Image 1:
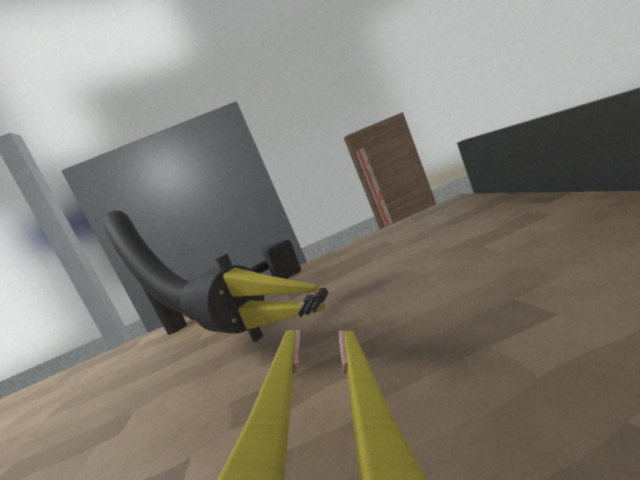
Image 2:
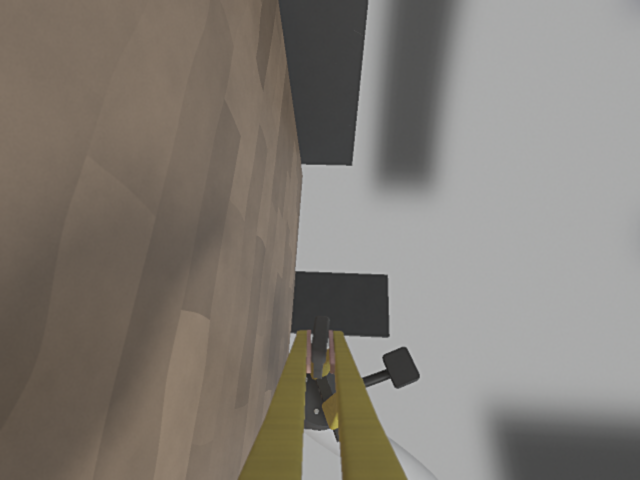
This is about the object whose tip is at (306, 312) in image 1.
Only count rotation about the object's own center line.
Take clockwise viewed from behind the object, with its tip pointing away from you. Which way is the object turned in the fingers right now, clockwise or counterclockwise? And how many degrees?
6.7 degrees clockwise
